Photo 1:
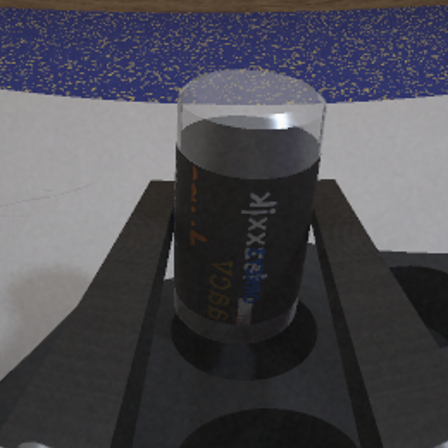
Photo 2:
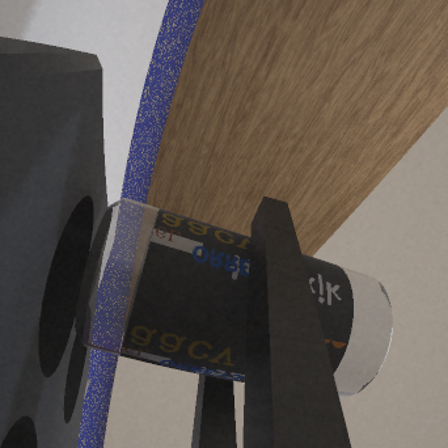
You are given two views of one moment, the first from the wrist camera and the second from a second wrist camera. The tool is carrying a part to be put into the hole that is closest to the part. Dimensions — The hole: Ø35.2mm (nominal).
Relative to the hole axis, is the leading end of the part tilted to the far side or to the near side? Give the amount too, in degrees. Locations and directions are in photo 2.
Near side, 2°
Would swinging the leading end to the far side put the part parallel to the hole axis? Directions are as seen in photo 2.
Yes
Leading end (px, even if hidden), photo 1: (234, 306)
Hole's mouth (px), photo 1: (244, 328)
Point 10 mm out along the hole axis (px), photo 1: (245, 301)
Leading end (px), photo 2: (93, 268)
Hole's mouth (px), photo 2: (68, 286)
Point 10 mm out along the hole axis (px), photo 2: (117, 299)
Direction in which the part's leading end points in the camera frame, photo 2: [-0.90, -0.28, -0.33]
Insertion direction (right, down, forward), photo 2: [-0.92, -0.24, -0.31]
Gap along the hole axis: 4.0 mm
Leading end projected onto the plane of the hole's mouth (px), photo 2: (74, 263)
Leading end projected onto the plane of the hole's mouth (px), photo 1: (234, 317)
